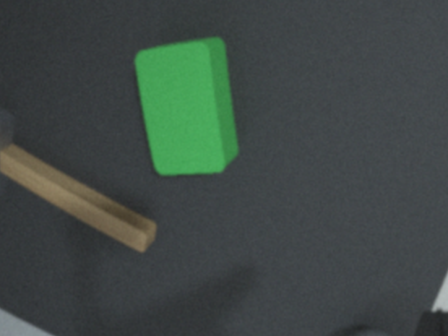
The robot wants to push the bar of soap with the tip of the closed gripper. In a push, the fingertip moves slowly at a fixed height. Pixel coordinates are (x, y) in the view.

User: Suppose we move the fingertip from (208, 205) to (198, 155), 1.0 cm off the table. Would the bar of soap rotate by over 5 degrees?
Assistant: No
